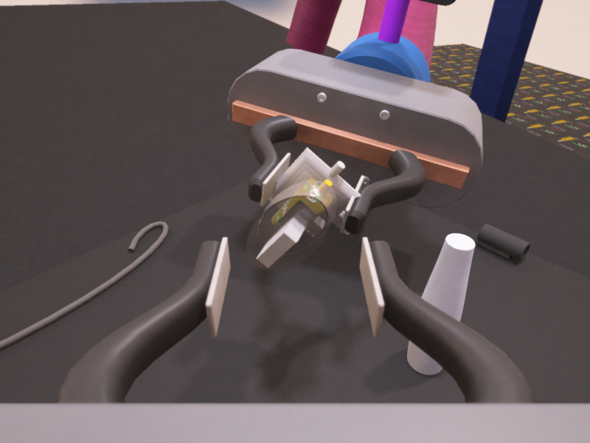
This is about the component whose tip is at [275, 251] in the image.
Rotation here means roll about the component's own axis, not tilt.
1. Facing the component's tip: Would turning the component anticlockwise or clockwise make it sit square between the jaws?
anticlockwise
